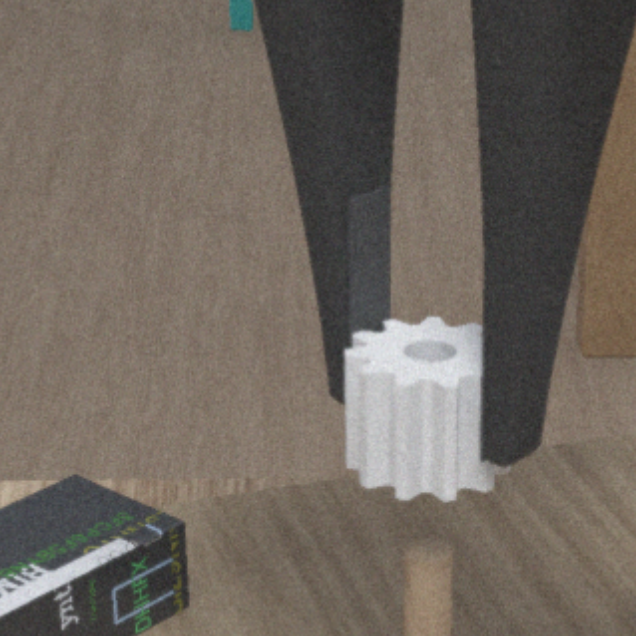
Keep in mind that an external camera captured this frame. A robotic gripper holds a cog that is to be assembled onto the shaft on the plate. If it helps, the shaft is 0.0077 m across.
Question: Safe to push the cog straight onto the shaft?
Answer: Yes. It's lined up and straight, so guide it straight on.
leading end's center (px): (429, 462)
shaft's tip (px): (428, 550)
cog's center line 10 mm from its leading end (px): (429, 405)
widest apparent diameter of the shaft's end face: 48 px
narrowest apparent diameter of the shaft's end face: 24 px
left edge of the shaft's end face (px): (403, 550)
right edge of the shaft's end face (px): (452, 550)
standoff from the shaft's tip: 16.0 mm
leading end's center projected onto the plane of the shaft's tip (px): (428, 550)
